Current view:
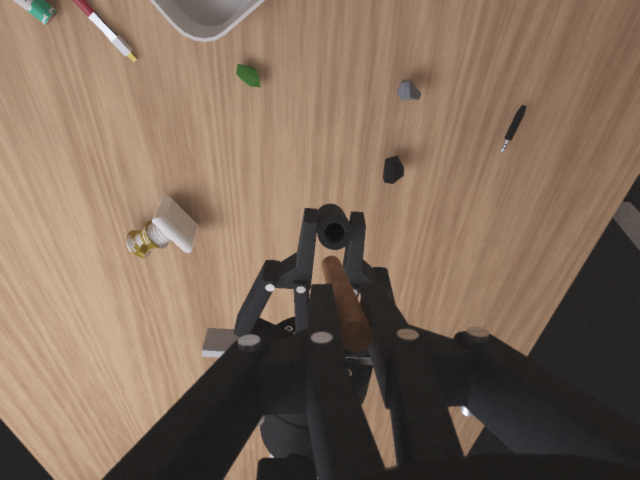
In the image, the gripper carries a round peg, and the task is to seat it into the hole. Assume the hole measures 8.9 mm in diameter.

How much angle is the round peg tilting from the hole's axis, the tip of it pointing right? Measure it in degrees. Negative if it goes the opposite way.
-0.6

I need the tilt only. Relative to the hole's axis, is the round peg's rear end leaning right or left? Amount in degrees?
right, 0.6°

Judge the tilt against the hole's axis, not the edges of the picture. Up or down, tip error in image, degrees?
Down 4.1°

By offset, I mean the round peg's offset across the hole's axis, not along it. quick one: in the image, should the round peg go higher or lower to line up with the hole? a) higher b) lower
a

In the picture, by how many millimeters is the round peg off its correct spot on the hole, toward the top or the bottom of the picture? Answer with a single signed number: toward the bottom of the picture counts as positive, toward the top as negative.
+9.9 mm

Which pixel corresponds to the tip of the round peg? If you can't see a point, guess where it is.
[331, 265]

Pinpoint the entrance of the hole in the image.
[335, 232]

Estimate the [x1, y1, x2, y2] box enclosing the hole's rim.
[325, 223, 344, 242]

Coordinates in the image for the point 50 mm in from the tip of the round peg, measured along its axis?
[344, 301]

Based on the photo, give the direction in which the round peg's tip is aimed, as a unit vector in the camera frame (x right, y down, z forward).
[-0.06, -0.17, 0.98]

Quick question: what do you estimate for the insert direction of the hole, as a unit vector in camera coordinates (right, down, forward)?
[-0.05, -0.24, 0.97]

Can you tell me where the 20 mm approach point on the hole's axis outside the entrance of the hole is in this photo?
[339, 244]

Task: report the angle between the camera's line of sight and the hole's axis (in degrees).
13.7°

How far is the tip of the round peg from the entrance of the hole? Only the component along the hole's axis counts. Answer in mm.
Hard to tell from nearly end-on: roughly 14 to 35 mm. A side view would help.

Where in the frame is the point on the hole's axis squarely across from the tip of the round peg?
[338, 241]
